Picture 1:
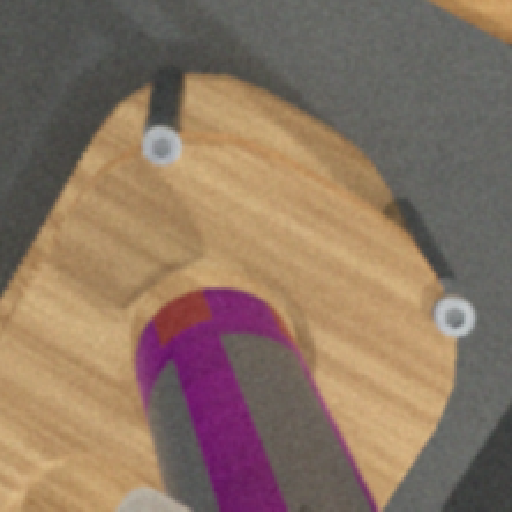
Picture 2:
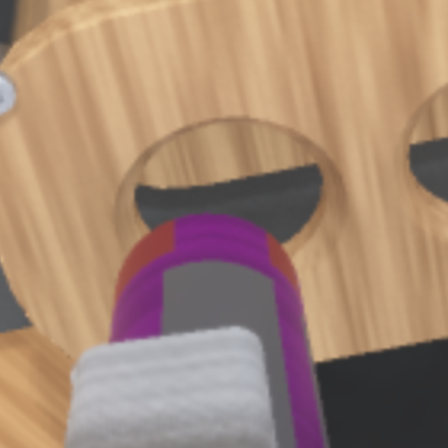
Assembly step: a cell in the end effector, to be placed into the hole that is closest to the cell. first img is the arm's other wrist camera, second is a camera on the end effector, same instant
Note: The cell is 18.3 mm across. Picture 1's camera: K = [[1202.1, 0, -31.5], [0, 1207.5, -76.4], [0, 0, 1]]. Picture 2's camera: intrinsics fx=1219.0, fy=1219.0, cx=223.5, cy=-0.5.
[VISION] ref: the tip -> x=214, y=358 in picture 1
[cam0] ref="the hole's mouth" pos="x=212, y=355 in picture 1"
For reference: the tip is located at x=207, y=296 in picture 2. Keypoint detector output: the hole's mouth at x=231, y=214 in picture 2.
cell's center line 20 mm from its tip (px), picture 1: x=256, y=472
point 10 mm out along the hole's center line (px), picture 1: x=213, y=392
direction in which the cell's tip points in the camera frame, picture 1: [-0.01, -0.20, 0.98]
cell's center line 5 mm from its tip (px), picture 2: x=208, y=322
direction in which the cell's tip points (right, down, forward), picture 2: [-0.03, -0.26, 0.96]
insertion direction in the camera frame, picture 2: [-0.06, -0.48, 0.88]
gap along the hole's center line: 9.6 mm
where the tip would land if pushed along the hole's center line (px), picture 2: x=203, y=233
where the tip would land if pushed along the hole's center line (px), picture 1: x=213, y=325

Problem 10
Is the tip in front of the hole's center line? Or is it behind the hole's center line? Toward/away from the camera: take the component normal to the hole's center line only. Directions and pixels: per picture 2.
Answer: behind

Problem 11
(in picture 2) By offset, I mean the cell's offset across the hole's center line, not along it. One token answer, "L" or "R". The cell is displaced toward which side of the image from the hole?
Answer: L

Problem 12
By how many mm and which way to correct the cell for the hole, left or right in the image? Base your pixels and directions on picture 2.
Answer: 3.1 mm right

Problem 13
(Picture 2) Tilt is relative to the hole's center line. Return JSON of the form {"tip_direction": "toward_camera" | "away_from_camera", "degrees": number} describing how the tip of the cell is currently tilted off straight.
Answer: {"tip_direction": "away_from_camera", "degrees": 13}

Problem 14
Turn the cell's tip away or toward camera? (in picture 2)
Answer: toward

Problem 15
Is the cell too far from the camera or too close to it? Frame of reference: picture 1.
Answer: Too close to the camera, by 3.8 mm.

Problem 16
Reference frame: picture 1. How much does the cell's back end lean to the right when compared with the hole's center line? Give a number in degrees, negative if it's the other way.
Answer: 11

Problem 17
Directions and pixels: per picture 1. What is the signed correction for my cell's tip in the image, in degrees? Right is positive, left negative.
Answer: 11°
